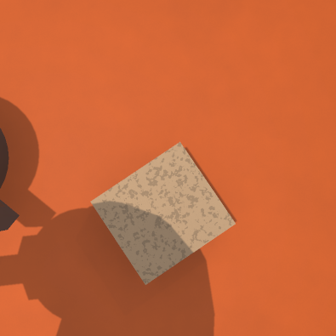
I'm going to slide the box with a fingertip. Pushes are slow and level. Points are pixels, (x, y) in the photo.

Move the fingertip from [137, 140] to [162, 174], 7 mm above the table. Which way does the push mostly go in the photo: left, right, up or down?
down

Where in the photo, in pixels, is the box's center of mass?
[161, 212]

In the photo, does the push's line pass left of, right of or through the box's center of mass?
Right of it

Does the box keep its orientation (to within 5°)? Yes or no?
No
